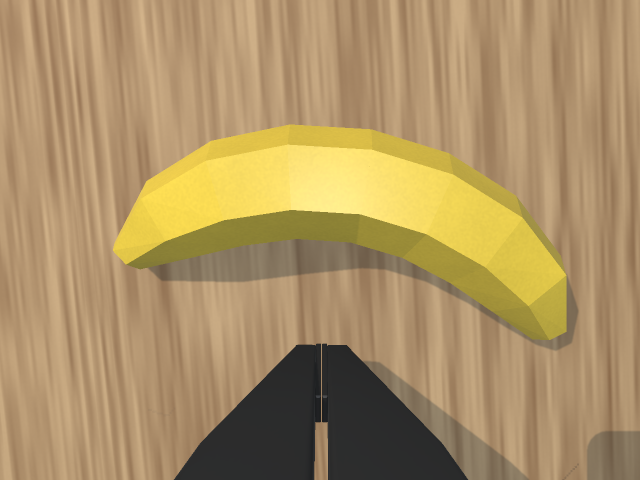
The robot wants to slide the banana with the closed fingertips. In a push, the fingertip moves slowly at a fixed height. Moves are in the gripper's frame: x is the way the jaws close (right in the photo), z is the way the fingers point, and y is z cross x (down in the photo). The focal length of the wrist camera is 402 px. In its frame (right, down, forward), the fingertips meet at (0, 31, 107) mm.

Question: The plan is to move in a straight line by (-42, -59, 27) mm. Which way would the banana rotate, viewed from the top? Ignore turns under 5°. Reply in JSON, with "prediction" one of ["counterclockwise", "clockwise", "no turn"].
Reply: {"prediction": "clockwise"}

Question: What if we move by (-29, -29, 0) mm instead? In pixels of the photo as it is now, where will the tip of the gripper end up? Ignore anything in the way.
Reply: (195, 261)

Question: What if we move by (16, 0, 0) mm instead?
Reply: (380, 355)

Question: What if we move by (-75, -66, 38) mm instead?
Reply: (50, 72)
